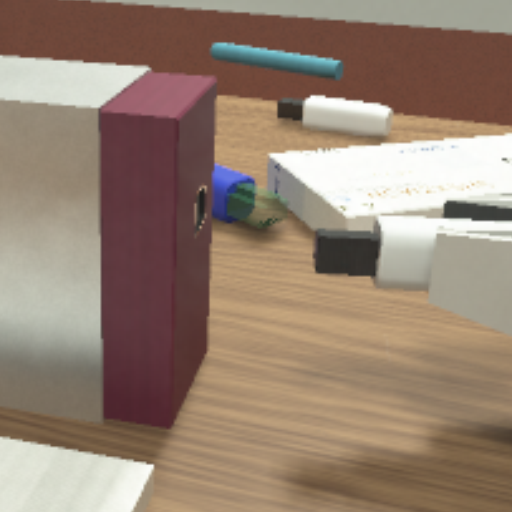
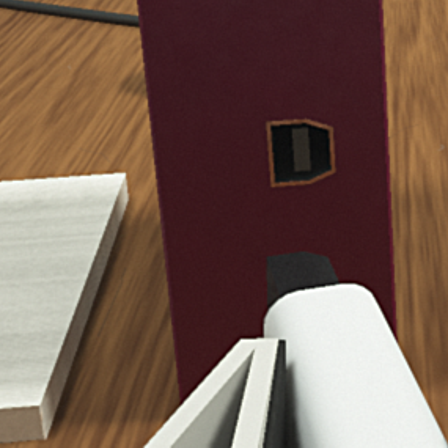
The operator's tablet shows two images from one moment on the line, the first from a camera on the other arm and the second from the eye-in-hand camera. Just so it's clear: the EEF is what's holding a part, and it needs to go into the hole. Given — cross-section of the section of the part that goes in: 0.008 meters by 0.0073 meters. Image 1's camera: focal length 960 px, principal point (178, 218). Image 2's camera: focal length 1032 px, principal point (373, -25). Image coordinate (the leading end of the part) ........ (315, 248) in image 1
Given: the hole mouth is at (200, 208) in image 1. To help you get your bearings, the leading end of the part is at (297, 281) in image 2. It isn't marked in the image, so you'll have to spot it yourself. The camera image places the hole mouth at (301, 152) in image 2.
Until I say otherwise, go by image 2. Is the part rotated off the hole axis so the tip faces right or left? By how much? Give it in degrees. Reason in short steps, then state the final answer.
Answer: Tip at (297, 281)
20 mm back along its center line: (338, 387)
If it were straight, that would be at (299, 390)
The difference has a component of 39.2 px right
At about 10.07 px/mm, that's 39.2 / 10.07 = 3.9 mm
Its rear end leans asin(3.9 / 20) = 11° that way, so its tip points left
Answer: 11° left

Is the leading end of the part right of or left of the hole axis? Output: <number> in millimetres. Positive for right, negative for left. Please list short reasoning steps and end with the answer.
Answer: Tip at (297, 281), hole at (301, 152)
Gap along the axis ≈ 24.2 mm
Pushed straight in, it lands at (295, 188)
Its miss has a component of 6.9 px left
Scale that way ≈ 7.18 px/mm
Offset = 6.9 / 7.18 = 1.0 mm
Answer: -1.0

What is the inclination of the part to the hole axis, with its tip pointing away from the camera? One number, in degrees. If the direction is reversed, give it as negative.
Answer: -1

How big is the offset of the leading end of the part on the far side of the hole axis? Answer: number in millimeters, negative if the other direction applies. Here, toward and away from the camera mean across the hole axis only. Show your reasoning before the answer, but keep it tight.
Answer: Image 2: tip at (297, 281), hole at (301, 152)
Image 1: tip at (315, 248), hole at (200, 208)
Let g be the gap along the axis, d the offset away from image 2's camera, and s the offset to the right in image 2
s ≈ -1.0 mm
In image 2 it looks 15.0 mm out along the axis: 0.42 g + 0.91 d + 0.01 s = 15.0
In image 1 it looks 23.9 mm out along the axis: 0.98 g + 0.07 d + 0.19 s = 23.9
Solving: g = 24.2 mm, d = 5.3 mm
Answer: 5.3
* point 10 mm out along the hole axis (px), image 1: (248, 213)
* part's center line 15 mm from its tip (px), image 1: (390, 252)
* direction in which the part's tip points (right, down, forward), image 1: [-1.00, -0.06, 0.04]
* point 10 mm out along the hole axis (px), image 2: (302, 184)
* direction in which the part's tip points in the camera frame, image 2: [-0.27, -0.26, 0.93]
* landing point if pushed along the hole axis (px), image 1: (198, 234)
